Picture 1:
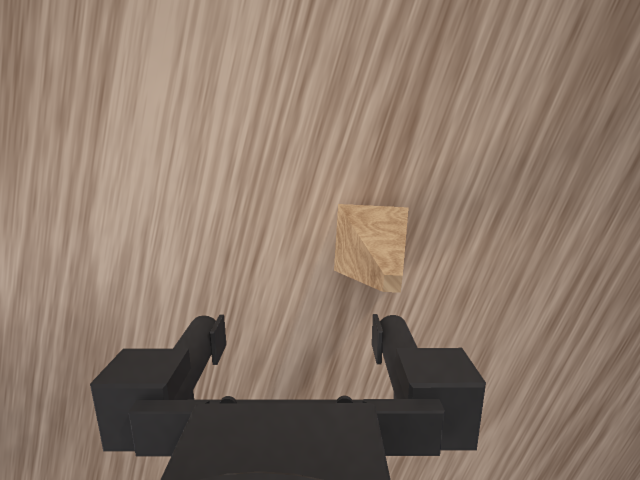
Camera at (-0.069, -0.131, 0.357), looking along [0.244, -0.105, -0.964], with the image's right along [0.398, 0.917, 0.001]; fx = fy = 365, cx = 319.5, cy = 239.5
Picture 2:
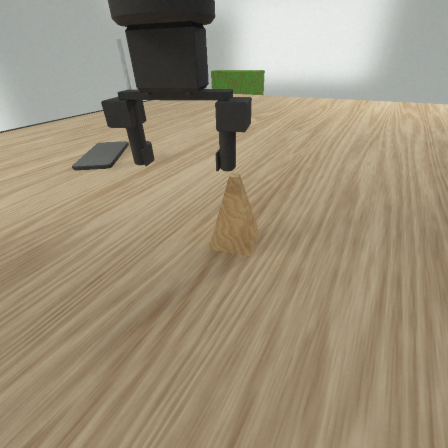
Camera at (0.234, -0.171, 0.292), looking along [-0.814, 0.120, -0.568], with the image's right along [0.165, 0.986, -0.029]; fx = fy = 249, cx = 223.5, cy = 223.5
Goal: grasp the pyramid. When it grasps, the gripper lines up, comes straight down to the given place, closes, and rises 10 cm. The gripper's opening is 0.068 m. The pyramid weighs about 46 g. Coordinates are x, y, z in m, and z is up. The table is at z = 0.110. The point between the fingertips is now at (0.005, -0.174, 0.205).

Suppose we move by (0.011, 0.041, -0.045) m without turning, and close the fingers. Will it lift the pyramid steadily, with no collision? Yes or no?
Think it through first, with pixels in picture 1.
Open fingertips: (317, 281) and (435, 281)
Their height above the table: 0.050 m
Way in: clear.
The fingers overlap it by 0.031 m from their tips.
Width at the pads: 0.023 m
Once gripped, the pads press on it about 15° from head-on.
Weight: about 46 g
Center of mass: (375, 249), 0.008 m horizontally from the middle of where it's gripped
The pads can hold that.
Answer: Yes
